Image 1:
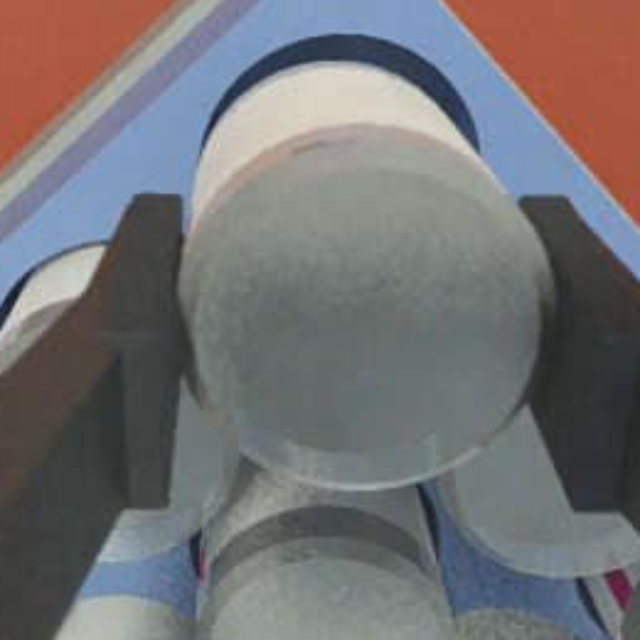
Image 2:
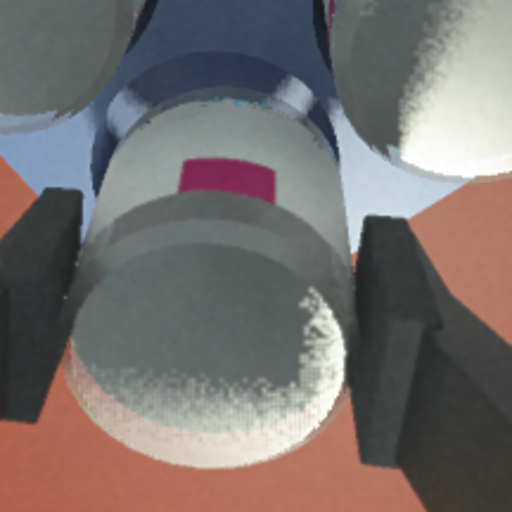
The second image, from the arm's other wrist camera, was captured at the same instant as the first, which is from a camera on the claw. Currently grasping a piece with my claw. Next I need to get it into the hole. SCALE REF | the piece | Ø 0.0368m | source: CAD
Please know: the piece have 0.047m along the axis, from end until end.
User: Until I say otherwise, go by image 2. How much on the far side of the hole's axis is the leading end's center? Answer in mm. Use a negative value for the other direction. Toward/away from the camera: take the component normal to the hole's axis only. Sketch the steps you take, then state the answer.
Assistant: Image 2: leading end at (221, 194), hole at (212, 172)
Image 1: leading end at (330, 192), hole at (339, 175)
Let g be the gap along the axis, d the offset away from image 2's camera, and s the offset to the right in image 2
s ≈ 1.9 mm
In image 2 it looks 3.2 mm out along the axis: 0.41 g + 0.91 d - 0.01 s = 3.2
In image 1 it looks 1.8 mm out along the axis: 0.29 g - 0.91 d - 0.3 s = 1.8
Solving: g = 8.0 mm, d = -0.1 mm
Answer: -0.1
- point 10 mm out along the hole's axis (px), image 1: (345, 195)
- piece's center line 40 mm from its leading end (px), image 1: (359, 305)
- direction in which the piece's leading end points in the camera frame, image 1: [0.01, -0.32, 0.95]
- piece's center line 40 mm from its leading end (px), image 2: (207, 331)
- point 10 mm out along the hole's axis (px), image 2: (208, 198)
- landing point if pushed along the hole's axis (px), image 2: (223, 173)
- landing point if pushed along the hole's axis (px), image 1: (326, 175)
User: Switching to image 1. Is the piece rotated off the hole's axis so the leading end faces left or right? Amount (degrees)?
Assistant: 0°
